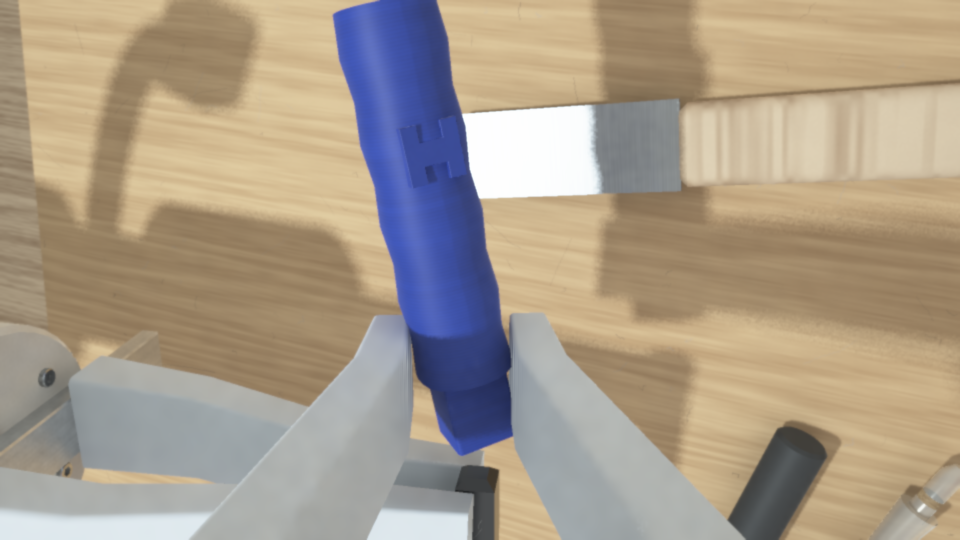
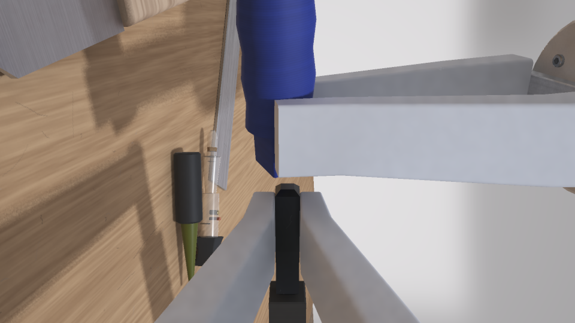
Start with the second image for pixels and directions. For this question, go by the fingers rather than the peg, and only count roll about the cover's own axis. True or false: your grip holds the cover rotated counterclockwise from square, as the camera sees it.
True
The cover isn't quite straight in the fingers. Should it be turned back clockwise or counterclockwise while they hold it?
It should be turned back clockwise, 20 degrees.
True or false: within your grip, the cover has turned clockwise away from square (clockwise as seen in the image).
False
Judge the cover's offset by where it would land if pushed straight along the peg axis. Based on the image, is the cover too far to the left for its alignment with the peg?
Yes
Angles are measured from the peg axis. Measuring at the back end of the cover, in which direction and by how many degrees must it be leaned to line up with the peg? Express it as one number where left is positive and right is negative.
-2°
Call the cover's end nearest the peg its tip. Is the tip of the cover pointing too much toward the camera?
No
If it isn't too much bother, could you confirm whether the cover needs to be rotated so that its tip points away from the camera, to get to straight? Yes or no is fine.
No
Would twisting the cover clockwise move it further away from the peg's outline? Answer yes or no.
No
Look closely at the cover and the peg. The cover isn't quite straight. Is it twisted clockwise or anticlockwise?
anticlockwise
